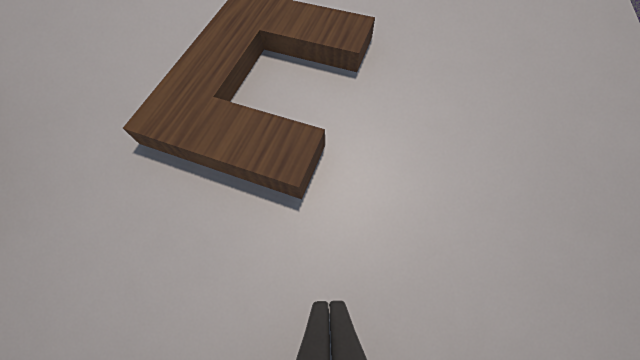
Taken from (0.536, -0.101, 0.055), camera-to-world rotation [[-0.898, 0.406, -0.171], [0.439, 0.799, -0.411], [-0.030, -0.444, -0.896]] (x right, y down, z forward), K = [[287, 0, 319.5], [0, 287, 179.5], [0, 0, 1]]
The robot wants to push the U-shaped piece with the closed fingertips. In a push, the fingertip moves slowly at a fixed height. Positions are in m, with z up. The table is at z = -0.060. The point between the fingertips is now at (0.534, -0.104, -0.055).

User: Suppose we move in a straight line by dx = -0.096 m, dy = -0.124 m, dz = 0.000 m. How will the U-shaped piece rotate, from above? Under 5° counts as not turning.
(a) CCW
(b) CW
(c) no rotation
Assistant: c

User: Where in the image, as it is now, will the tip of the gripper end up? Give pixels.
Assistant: (379, 20)
